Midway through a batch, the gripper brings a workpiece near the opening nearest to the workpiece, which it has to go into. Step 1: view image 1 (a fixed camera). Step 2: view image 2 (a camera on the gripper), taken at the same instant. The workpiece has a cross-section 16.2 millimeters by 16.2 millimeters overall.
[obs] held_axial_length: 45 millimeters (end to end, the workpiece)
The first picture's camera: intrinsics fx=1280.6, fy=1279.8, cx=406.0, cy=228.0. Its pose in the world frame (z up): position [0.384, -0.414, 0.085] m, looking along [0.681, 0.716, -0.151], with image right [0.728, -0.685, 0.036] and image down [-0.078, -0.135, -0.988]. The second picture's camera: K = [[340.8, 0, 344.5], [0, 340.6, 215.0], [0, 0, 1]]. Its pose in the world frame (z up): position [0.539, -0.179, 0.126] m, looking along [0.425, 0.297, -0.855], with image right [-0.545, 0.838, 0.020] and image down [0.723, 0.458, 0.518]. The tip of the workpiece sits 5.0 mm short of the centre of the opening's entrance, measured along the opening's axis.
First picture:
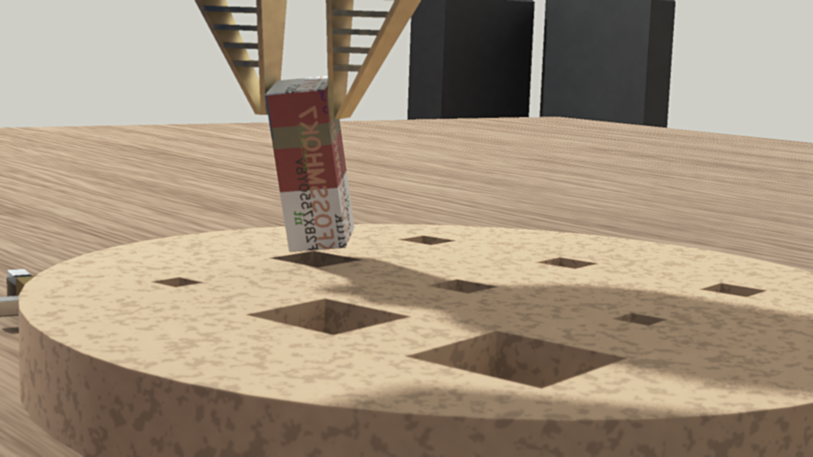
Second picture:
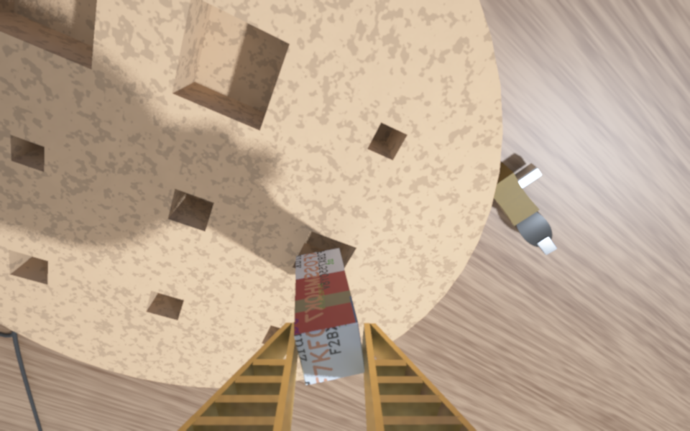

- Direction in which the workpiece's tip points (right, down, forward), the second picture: [-0.12, -0.32, 0.94]

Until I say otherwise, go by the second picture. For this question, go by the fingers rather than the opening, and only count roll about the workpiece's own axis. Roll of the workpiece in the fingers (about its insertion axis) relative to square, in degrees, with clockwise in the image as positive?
-10°
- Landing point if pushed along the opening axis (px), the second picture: (321, 262)

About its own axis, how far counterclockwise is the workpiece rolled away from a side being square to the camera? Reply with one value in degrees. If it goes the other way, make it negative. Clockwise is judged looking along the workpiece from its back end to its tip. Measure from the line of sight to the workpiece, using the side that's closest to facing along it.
3
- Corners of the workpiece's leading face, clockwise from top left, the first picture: (299, 232), (354, 228), (346, 248), (289, 252)

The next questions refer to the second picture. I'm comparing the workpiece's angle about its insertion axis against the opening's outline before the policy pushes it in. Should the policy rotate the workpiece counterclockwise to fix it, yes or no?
No.

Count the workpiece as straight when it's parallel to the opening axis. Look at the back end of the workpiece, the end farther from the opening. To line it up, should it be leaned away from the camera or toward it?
Away

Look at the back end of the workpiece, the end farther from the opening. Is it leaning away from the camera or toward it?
Toward it
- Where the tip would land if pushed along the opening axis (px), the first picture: (321, 257)

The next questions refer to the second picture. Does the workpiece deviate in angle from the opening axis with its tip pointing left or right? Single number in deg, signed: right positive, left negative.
-5

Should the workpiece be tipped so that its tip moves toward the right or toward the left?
Its tip should move toward the right.
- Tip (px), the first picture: (322, 240)
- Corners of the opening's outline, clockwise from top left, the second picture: (310, 230), (356, 247), (336, 282), (292, 267)
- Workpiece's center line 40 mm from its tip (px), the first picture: (302, 103)
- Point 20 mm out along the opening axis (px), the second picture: (322, 294)

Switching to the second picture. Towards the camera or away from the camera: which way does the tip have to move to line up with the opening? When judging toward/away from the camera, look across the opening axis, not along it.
Towards

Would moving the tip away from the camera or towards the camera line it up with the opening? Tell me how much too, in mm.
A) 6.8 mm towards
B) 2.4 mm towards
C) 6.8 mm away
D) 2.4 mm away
B
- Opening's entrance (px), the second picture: (324, 257)
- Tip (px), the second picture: (321, 270)
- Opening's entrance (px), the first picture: (316, 258)

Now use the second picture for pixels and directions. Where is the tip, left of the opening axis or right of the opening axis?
Left
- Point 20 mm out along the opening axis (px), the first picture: (317, 188)

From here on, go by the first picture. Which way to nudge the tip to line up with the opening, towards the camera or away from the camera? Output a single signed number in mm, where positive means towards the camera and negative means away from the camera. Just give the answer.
2.0

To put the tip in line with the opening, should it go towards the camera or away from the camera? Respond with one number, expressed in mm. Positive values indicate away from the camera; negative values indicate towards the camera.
-2.0

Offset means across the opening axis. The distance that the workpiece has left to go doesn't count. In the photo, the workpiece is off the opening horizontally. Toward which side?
The right side

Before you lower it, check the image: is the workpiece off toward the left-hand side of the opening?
No
